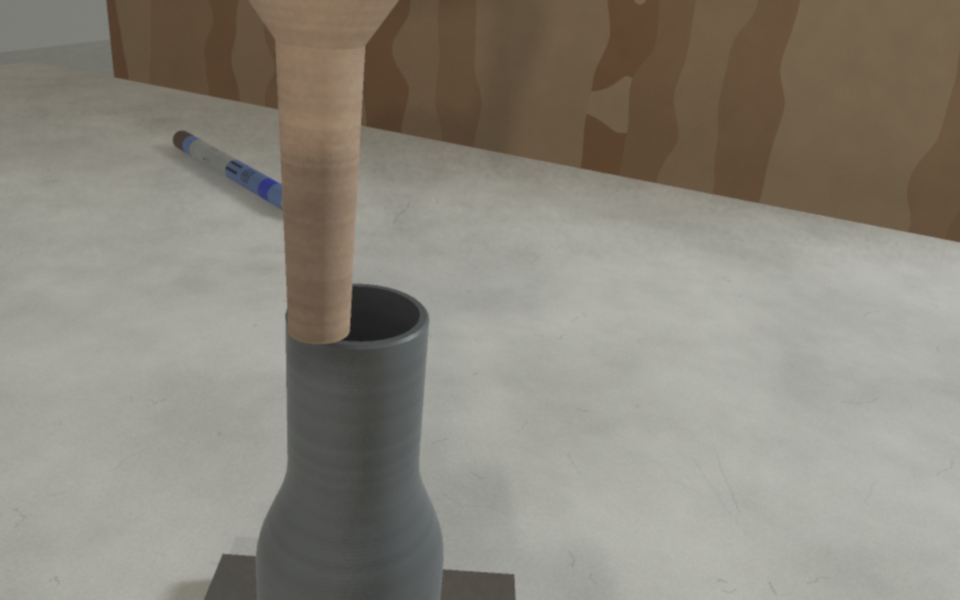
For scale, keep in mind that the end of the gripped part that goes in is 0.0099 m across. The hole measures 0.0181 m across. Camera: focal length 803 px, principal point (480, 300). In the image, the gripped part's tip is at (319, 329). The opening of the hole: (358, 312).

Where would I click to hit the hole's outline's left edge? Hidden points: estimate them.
(295, 311)
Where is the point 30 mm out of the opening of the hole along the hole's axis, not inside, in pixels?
(364, 107)
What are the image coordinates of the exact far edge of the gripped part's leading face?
(319, 316)
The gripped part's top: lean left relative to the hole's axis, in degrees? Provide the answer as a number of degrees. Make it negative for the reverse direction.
0
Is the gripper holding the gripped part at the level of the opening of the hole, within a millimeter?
No
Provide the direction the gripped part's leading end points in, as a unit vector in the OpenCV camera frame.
[-0.09, 0.90, 0.43]
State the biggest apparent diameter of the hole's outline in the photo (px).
124 px
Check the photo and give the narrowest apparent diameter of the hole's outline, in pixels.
55 px
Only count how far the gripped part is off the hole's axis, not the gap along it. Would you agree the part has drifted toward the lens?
Yes
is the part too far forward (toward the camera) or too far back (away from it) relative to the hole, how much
too far forward, 12 mm
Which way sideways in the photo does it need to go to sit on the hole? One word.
right
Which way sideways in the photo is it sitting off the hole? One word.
left
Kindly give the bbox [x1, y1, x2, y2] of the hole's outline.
[295, 286, 419, 341]
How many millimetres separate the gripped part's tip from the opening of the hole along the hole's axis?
3 mm
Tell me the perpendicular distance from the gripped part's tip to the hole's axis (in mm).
13 mm
